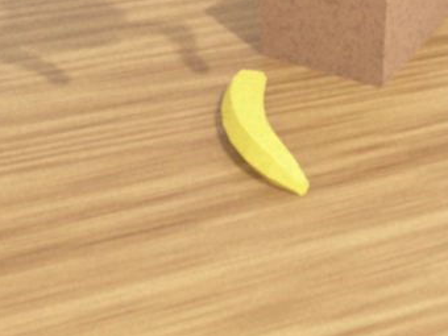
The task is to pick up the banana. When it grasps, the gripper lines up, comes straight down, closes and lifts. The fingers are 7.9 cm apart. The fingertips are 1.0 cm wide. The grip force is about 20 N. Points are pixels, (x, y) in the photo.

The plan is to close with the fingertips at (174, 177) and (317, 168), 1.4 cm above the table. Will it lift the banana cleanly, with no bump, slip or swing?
No
